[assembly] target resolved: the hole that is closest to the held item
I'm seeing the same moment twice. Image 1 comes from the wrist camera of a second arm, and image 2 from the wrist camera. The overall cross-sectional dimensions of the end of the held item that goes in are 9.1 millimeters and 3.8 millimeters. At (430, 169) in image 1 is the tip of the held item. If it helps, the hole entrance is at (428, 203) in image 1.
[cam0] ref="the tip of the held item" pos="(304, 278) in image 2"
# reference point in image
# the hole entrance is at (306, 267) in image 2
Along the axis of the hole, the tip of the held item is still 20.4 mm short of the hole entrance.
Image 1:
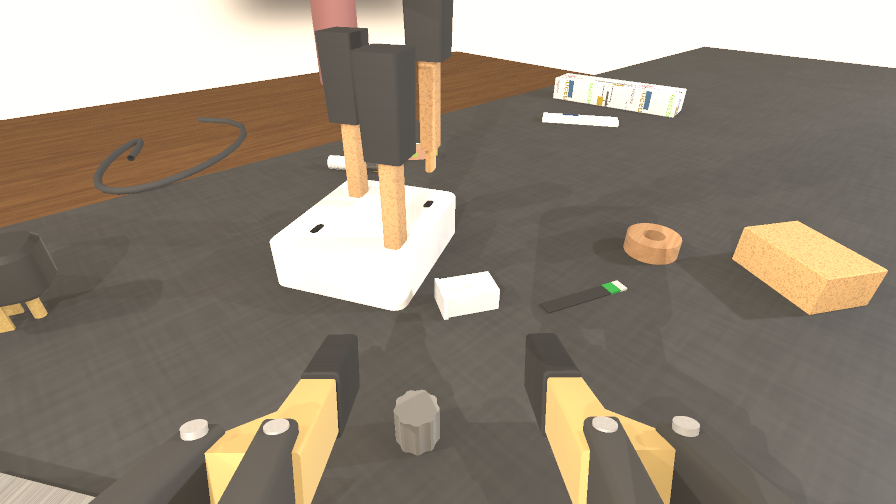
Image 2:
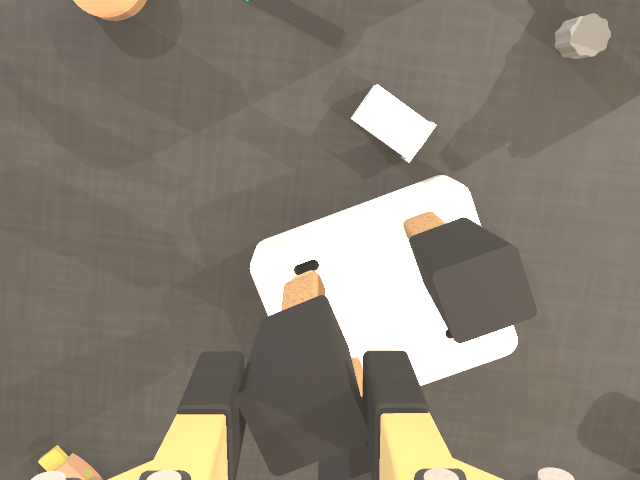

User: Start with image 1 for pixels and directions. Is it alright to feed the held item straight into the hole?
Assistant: No. Turn the held item 2° clockwise, as seen from its tail end. Move the held item 1.6 mm to the left and 0.5 mm away from the viewer. Then slide it straight in.
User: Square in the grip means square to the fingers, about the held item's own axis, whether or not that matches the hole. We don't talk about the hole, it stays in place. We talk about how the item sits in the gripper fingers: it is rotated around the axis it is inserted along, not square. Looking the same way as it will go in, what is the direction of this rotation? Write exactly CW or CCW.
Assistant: CCW
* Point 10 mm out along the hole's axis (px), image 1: (428, 187)
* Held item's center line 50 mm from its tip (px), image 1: (429, 69)
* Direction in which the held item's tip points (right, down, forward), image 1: [-0.01, 0.85, 0.53]
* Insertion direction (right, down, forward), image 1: [-0.01, 0.85, 0.53]
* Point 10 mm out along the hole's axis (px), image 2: (306, 274)
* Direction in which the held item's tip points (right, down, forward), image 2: [-0.01, -0.20, 0.98]
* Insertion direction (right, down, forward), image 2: [-0.01, -0.20, 0.98]
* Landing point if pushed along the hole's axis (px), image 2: (304, 263)
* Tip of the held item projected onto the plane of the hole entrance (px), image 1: (431, 204)
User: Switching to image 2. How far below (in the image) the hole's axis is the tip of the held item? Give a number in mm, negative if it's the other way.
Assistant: -1.6
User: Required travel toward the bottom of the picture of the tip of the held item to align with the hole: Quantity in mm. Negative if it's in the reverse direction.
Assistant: 1.6
